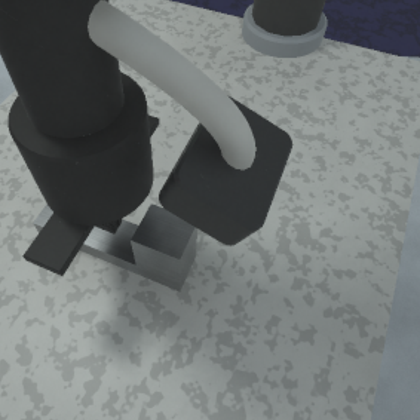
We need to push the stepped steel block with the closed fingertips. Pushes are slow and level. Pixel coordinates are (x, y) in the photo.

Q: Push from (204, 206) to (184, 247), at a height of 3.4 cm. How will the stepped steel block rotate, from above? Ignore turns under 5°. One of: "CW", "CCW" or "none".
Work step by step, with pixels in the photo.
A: In the photo, it goes mostly down.
The center of mass is at (132, 241). Projected to the push's height, it's at (130, 230).
The push's line passes right of the center of mass.
Pushing down, right of the center of mass, turns it clockwise.
Answer: CW
